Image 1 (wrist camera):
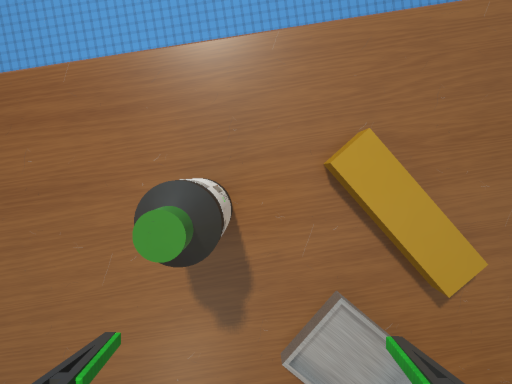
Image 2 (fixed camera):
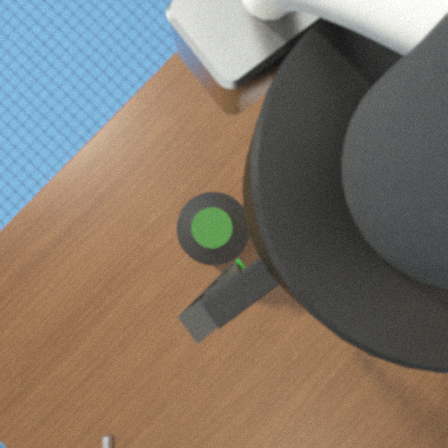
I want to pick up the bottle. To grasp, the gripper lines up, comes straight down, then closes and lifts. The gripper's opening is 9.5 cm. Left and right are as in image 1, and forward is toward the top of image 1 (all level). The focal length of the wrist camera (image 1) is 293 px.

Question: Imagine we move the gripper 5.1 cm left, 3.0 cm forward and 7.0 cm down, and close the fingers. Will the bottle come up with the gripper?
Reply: Yes.
